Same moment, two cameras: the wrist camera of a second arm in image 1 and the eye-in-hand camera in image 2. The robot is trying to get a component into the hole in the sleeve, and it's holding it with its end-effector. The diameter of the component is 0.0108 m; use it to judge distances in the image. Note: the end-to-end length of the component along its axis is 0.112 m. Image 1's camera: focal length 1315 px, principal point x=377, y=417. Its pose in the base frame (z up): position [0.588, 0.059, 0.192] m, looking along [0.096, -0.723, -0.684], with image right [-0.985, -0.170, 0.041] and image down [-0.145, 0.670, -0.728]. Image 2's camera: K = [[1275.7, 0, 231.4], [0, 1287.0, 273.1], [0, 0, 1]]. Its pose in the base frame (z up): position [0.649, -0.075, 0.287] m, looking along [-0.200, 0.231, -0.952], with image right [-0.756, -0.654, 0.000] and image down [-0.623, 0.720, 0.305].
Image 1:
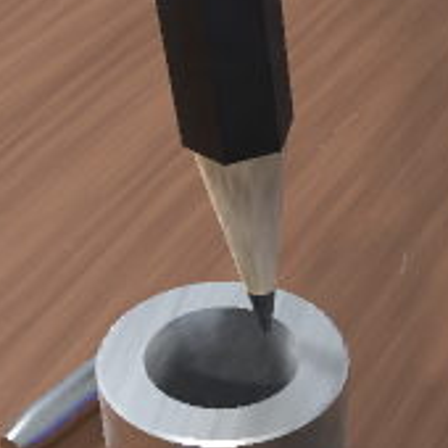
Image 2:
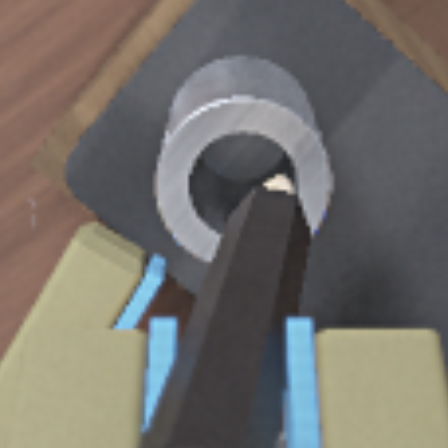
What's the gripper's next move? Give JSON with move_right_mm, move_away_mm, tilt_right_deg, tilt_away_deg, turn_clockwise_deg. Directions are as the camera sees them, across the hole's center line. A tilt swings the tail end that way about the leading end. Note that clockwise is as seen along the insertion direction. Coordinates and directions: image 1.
{"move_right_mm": -4.7, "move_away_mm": -3.9, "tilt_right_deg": 5, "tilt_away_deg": 3, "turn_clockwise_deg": 0}
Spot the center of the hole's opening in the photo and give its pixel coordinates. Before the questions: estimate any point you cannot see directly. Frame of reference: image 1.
x=223, y=355
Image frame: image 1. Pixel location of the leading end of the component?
x=266, y=329
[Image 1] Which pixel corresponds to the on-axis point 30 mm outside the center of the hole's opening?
x=209, y=98
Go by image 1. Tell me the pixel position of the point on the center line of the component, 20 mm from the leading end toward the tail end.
x=244, y=175
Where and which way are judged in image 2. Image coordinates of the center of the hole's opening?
x=243, y=186
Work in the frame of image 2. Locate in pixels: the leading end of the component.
x=283, y=177
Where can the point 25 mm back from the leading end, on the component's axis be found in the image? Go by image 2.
x=270, y=224
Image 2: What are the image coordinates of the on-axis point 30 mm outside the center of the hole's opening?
x=245, y=244
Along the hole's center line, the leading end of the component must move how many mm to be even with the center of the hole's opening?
0.2 mm
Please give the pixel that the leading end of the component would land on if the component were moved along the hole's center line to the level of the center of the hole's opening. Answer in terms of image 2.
x=283, y=176
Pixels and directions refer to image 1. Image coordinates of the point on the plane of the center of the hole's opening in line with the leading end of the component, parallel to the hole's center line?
x=266, y=330
